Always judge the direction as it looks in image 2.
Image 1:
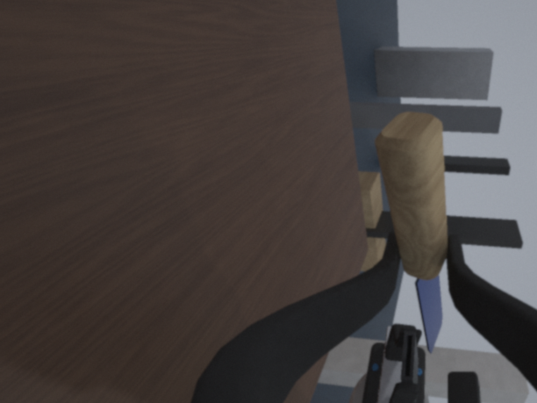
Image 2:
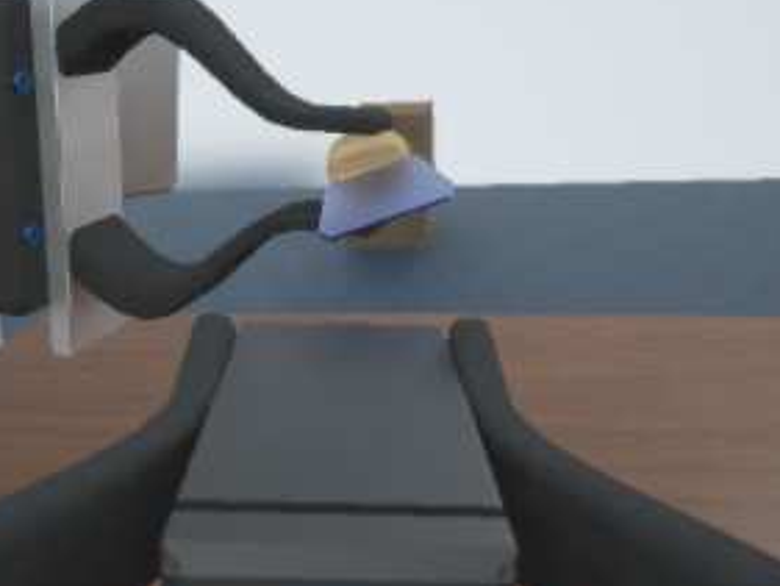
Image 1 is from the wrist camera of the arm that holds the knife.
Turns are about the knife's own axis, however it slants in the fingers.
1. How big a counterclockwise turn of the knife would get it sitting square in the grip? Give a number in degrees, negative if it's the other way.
-20
